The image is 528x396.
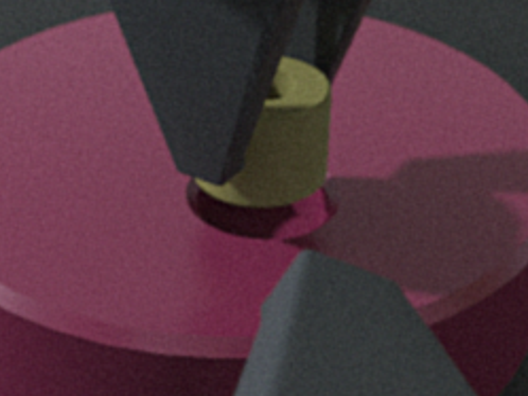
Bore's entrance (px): (262, 192)
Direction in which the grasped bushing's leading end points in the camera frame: [0.01, 0.89, 0.46]
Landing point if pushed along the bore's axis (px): (258, 208)
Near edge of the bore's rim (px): (262, 233)
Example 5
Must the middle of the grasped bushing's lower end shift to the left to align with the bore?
No
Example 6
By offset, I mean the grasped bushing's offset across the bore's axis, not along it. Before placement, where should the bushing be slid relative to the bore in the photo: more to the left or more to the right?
It should be slid more to the right.
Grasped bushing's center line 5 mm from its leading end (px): (260, 139)
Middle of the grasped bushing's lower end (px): (259, 167)
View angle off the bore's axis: 56°
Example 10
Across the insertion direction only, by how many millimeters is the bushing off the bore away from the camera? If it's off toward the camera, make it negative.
-4.6 mm
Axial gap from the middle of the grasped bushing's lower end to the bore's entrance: 7.7 mm
